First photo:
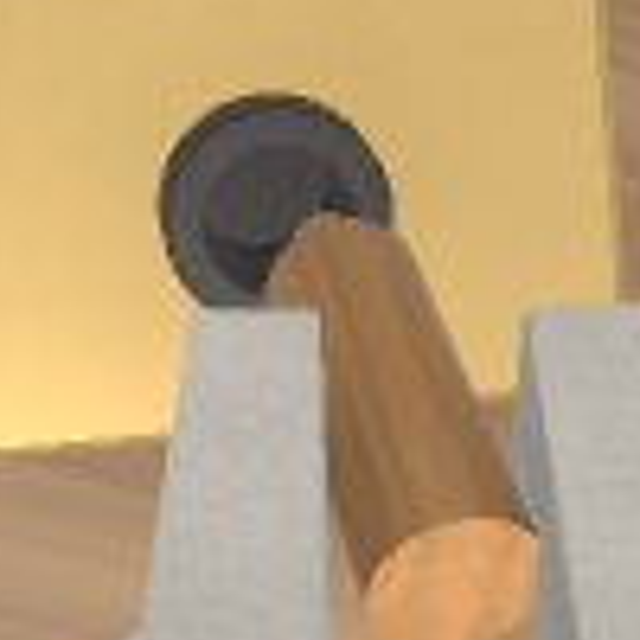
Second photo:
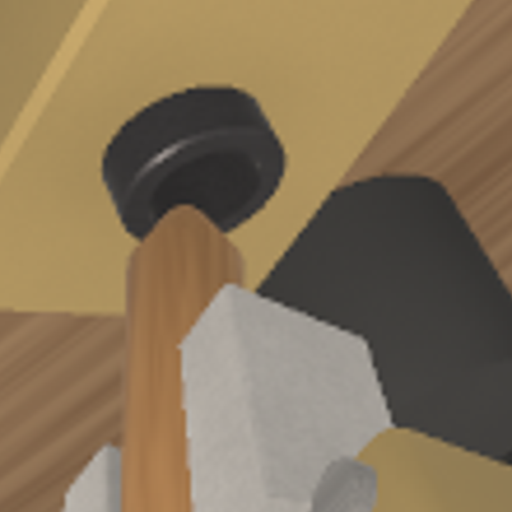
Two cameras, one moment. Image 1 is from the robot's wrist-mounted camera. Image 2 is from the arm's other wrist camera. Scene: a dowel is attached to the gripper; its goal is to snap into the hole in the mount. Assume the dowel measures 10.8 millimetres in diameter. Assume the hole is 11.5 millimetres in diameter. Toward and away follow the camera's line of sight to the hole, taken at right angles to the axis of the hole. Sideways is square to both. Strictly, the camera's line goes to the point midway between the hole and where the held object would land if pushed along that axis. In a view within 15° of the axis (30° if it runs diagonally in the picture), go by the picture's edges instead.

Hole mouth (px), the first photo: (279, 221)
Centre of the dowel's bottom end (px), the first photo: (322, 233)
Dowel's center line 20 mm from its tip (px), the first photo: (388, 405)
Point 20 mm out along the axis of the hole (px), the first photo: (314, 295)
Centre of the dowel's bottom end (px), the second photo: (184, 218)
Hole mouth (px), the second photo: (205, 192)
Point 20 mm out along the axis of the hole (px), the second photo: (288, 359)
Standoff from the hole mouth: 0.8 mm
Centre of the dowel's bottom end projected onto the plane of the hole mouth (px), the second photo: (181, 212)
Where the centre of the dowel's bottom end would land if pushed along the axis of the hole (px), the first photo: (321, 231)
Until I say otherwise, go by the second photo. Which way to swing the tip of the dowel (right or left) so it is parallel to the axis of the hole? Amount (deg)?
17 degrees left
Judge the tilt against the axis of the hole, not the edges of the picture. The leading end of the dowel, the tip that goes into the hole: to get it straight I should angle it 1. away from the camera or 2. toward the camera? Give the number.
2
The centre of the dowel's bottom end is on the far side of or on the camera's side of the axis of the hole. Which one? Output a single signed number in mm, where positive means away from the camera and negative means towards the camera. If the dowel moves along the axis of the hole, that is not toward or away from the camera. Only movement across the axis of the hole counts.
1.3
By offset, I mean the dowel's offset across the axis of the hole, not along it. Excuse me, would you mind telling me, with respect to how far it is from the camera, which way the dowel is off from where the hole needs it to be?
Too far from the camera
